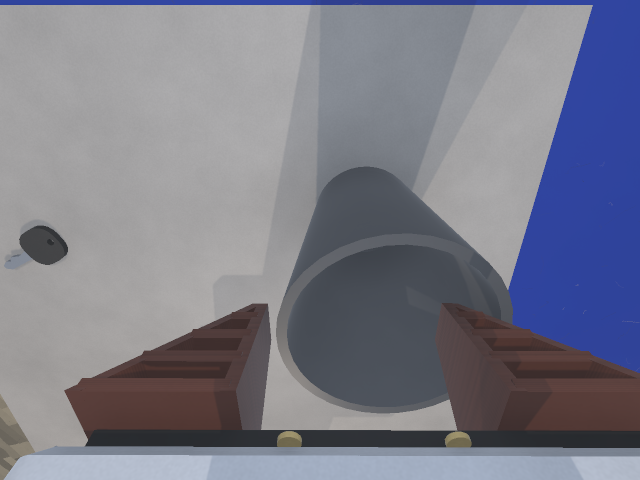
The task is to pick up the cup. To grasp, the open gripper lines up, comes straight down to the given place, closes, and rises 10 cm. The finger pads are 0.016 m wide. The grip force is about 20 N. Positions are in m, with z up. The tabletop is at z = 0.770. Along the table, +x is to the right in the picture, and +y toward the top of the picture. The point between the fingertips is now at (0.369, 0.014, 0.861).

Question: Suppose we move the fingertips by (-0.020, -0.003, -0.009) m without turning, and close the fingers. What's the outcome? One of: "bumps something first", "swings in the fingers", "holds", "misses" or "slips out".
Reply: holds

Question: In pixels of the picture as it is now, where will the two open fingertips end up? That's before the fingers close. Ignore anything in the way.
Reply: (216, 312) and (372, 312)

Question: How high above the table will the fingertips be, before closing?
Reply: 0.082 m
